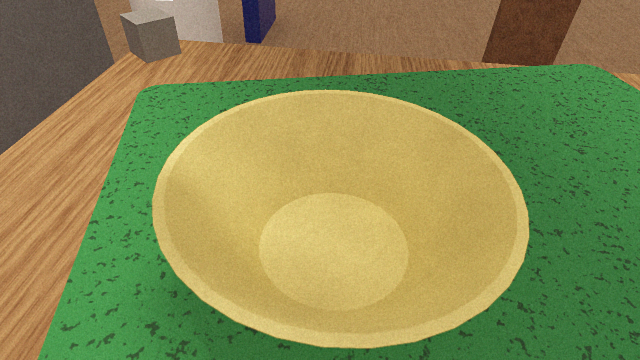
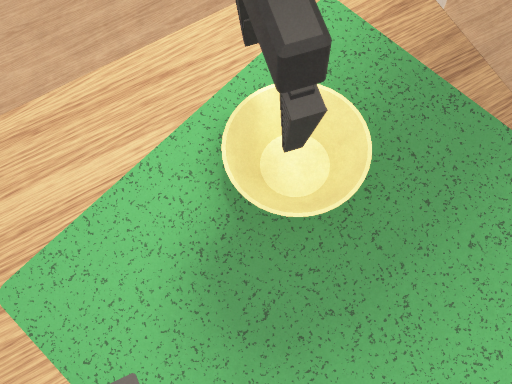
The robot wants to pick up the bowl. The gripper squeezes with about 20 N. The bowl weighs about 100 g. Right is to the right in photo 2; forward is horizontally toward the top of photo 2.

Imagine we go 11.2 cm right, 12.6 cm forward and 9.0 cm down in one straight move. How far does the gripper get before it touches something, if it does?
All the way
